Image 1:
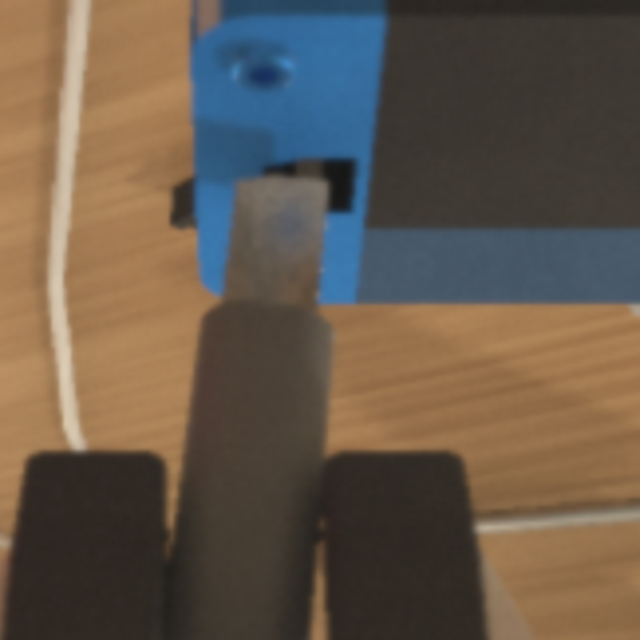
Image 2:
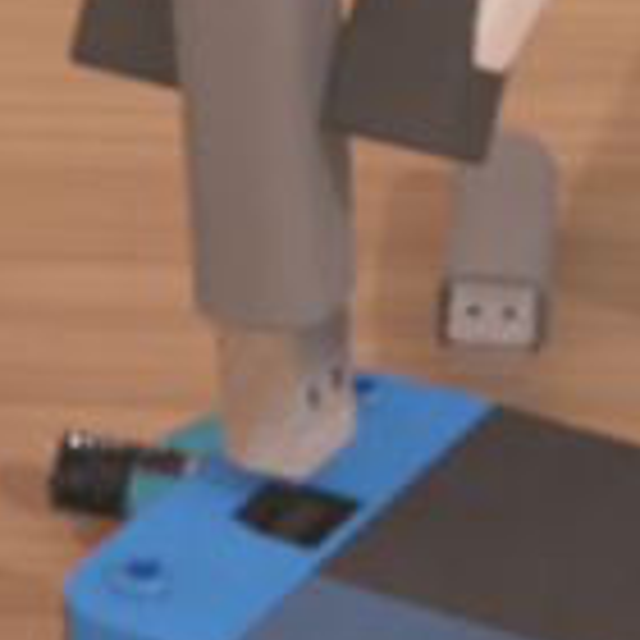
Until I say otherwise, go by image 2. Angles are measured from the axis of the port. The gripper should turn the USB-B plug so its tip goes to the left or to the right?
So the tip goes to the left.

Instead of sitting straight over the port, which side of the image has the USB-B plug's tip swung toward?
Right

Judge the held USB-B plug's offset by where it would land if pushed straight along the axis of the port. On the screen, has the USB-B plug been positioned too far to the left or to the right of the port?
It has been positioned too far to the left.

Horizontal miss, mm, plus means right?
-0.8 mm

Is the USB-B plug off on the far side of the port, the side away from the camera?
Yes

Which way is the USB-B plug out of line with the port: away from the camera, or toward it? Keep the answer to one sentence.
It is out of line away from the camera.

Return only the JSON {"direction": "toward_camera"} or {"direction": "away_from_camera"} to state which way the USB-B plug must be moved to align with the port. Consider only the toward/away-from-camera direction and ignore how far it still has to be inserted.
{"direction": "toward_camera"}

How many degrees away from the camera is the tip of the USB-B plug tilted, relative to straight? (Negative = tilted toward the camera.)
-3°

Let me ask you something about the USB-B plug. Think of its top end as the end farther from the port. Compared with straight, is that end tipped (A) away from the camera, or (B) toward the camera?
A

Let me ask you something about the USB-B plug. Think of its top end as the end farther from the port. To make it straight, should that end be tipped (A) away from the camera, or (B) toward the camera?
B
